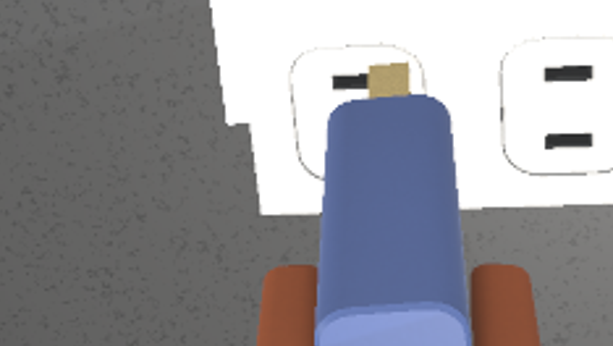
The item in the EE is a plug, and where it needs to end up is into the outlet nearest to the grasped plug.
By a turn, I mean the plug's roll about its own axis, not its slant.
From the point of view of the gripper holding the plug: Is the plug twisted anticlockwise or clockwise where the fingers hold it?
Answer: anticlockwise
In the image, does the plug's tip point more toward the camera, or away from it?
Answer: away
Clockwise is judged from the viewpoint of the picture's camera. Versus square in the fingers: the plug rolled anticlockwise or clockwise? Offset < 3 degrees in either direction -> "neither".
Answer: anticlockwise
